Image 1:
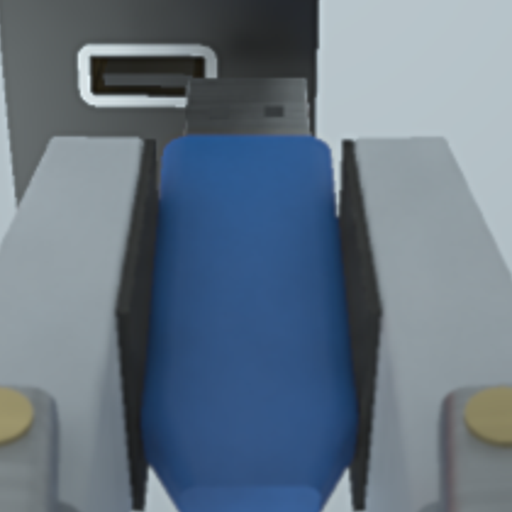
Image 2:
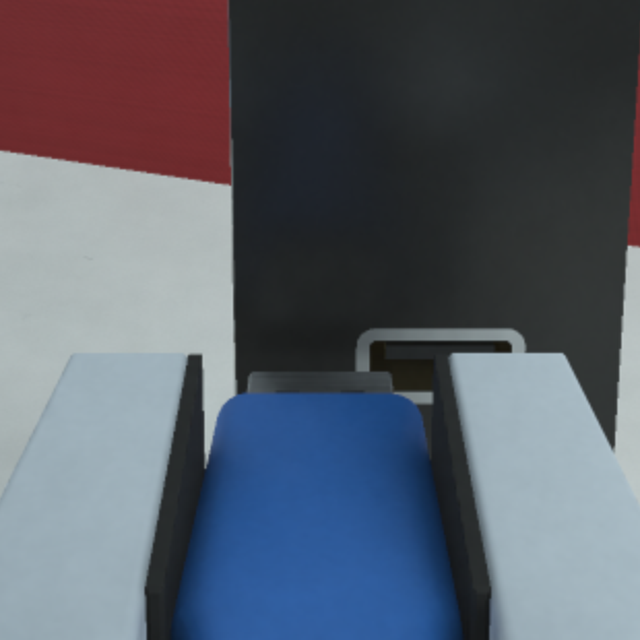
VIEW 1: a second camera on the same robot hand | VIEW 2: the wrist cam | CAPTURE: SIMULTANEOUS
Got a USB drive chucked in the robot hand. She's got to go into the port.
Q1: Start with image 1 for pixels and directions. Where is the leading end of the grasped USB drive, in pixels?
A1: [246, 94]

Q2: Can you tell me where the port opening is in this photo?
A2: [147, 75]

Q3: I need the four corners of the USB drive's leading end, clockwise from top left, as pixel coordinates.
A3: [187, 77], [305, 76], [304, 111], [188, 111]

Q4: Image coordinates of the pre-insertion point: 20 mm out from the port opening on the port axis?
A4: [129, 171]

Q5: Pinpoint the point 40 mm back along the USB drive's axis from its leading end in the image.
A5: [249, 413]

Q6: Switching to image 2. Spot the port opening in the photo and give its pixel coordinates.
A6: [440, 366]

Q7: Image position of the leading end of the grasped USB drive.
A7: [320, 396]

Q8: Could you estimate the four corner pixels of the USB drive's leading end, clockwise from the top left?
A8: [249, 370], [391, 371], [390, 422], [249, 422]

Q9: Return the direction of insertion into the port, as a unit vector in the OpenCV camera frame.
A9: [0.00, -0.25, 0.97]

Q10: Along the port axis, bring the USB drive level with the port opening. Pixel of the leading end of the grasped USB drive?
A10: [320, 368]

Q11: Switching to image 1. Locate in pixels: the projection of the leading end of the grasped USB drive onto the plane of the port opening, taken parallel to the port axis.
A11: [246, 74]

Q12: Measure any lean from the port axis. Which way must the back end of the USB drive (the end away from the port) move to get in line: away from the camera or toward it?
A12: Toward it

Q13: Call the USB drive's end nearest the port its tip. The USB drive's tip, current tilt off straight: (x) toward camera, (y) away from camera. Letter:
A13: x

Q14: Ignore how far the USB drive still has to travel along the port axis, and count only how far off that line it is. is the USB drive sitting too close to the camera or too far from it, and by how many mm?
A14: too close to the camera, 1.4 mm

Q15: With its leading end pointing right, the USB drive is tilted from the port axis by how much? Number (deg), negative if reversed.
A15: -2

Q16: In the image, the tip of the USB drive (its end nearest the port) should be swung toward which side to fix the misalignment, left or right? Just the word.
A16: right

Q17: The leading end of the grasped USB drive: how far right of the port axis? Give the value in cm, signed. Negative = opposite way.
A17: 1.05

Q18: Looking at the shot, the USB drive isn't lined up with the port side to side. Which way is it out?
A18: Right

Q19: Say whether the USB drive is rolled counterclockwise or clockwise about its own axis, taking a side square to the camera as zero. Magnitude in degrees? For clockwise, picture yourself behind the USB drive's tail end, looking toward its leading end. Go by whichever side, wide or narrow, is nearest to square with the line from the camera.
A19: 0°
